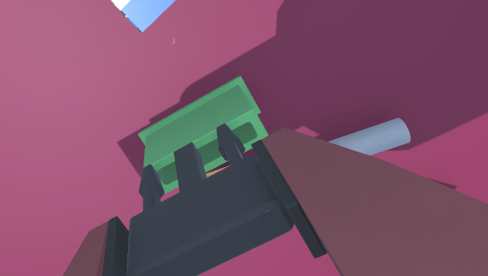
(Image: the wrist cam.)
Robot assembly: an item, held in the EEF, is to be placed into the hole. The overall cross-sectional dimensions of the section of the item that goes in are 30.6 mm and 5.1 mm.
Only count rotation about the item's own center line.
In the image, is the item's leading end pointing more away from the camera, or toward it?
Away

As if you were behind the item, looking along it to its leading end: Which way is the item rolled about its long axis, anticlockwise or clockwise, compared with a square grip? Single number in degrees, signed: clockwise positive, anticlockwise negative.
0.0
